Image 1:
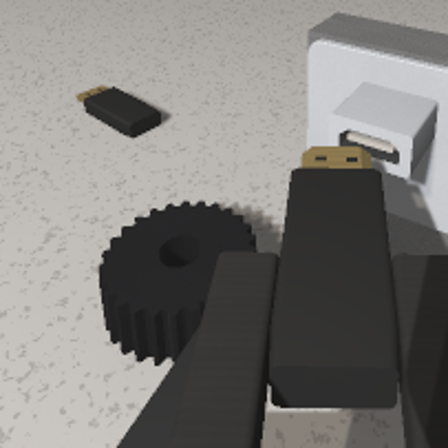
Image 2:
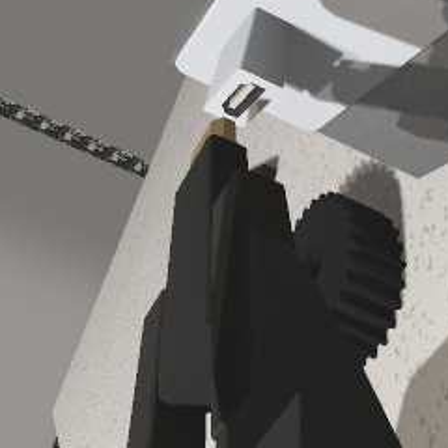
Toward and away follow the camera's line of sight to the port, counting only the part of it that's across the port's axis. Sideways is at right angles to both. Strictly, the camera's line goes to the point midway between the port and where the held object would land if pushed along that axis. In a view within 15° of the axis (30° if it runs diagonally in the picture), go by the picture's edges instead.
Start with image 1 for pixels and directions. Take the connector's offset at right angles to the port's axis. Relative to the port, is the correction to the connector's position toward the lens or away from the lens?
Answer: Away from the lens

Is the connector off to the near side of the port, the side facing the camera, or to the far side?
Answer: near

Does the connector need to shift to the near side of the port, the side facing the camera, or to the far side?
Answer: far

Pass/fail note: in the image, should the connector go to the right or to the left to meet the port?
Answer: To the right

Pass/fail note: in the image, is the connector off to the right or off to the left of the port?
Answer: Off to the left

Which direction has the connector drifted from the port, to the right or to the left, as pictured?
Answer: It has drifted to the left.

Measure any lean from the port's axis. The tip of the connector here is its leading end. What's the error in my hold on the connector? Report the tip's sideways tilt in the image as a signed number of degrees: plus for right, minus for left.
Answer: -24°

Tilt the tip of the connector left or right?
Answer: Right
